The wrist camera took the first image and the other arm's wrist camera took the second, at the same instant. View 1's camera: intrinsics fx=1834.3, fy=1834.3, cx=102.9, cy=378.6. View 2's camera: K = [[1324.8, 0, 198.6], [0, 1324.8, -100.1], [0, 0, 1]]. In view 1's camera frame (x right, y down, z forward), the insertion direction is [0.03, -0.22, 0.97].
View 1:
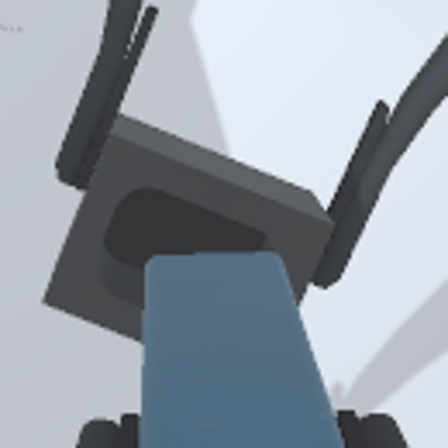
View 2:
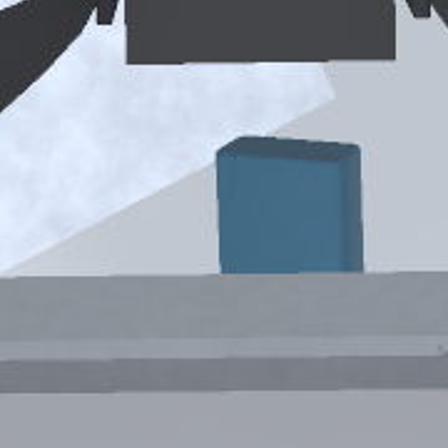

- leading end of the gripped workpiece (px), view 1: [214, 291]
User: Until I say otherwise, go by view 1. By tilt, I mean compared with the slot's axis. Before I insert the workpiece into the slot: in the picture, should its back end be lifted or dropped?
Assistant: Lifted
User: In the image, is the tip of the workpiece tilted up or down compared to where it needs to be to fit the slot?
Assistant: up
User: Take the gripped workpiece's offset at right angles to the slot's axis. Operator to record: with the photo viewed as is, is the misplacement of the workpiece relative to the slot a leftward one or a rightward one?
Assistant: Rightward
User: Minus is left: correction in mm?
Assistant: -3 mm
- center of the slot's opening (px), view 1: [187, 264]
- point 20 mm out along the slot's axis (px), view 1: [189, 292]
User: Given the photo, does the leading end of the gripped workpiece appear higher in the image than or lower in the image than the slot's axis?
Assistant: lower
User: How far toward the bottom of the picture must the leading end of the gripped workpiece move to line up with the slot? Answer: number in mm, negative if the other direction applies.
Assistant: -1
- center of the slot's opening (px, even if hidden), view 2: [258, 47]
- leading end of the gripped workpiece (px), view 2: [287, 148]
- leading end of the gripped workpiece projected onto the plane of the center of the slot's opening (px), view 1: [211, 274]
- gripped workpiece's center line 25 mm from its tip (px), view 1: [221, 340]
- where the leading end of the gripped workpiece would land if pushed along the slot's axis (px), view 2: [285, 46]
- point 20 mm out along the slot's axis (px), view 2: [261, 209]
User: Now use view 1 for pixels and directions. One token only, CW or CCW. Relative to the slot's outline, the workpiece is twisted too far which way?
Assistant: CCW
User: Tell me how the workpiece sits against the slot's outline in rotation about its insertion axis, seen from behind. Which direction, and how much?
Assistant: Counterclockwise, 23.9 degrees
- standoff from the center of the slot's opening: 12 mm
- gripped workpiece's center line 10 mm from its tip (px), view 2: [290, 228]
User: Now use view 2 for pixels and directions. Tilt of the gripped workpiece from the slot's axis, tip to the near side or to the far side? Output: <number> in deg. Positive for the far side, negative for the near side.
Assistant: -2.0
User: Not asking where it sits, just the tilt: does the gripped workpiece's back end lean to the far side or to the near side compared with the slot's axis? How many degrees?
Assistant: 2.0° to the far side
